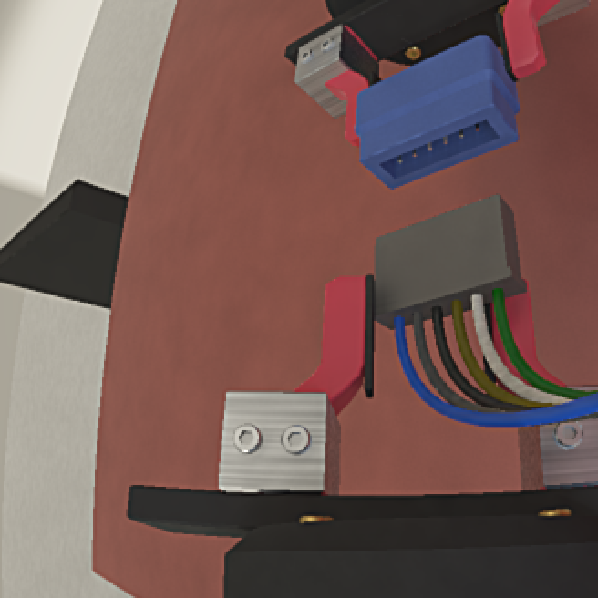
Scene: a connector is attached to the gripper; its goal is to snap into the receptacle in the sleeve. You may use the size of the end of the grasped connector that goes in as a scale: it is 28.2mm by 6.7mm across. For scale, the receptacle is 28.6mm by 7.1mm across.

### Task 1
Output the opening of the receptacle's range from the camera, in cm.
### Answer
14.4 cm

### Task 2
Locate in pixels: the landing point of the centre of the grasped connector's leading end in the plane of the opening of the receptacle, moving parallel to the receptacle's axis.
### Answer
(437, 133)

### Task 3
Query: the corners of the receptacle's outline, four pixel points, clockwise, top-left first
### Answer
(378, 164), (486, 119), (500, 137), (394, 179)

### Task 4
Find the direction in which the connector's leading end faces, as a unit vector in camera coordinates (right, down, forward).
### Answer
[-0.01, -0.88, 0.48]

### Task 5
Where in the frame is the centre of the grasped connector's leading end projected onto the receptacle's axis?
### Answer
(442, 239)

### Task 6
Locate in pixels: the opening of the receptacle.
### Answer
(438, 150)

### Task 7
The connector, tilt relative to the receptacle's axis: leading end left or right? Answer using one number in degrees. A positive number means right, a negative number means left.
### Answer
0

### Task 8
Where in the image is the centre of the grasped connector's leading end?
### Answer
(442, 223)

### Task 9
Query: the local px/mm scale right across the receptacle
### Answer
4.3

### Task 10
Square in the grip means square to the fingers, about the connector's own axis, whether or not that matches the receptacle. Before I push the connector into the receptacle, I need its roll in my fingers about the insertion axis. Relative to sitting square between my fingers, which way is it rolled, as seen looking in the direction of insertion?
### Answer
Counterclockwise

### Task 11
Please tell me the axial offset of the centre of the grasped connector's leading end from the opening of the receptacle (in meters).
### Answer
0.0245 m

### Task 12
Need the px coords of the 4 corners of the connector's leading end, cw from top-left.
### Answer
(375, 237), (498, 192), (513, 209), (393, 251)

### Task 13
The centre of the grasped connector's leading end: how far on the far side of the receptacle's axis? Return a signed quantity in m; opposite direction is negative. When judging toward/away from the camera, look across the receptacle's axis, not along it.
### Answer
-0.0061

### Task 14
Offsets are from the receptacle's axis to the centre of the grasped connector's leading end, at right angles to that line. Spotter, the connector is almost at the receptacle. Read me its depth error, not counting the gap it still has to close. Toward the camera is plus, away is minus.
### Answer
+6.1 mm

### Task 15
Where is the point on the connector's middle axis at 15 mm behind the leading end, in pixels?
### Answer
(445, 289)
